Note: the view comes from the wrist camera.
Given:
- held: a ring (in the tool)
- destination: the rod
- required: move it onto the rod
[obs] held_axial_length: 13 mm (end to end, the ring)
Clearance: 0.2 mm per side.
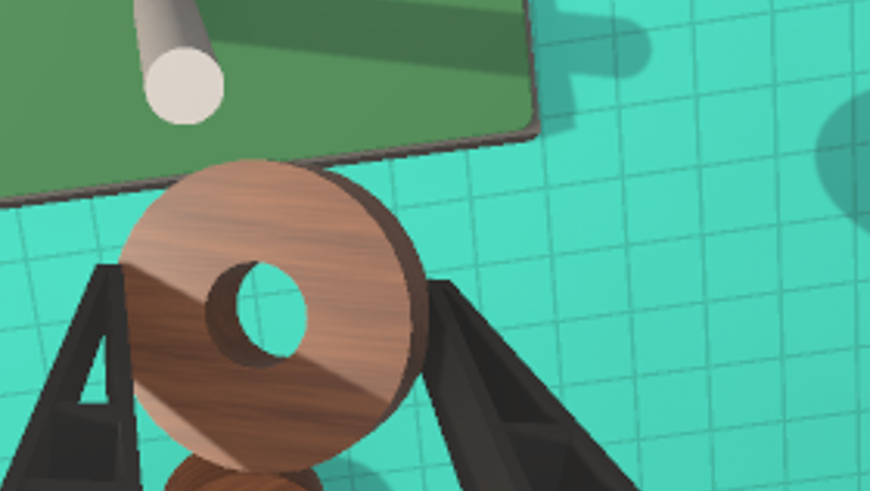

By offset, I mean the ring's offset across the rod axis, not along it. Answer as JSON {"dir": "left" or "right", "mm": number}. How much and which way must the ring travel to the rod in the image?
{"dir": "left", "mm": 4.3}
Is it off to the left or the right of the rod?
right
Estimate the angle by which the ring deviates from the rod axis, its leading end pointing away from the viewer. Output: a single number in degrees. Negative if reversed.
22
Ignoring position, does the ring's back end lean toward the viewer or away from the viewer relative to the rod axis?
toward
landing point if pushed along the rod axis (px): (251, 205)
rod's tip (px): (184, 86)
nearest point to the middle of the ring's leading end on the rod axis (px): (204, 164)
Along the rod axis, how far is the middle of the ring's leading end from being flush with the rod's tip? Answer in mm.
Can't tell exactly when looking along the axis: probably 22 to 46 mm. A look from the side would help.
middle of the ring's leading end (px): (284, 306)
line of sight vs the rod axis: 14°
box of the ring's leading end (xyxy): [149, 162, 430, 454]
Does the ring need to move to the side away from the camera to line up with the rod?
No
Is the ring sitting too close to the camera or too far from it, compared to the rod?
Too far
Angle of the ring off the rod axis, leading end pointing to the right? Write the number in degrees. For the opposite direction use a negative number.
16
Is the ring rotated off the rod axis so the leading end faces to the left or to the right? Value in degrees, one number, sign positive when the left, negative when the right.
-16
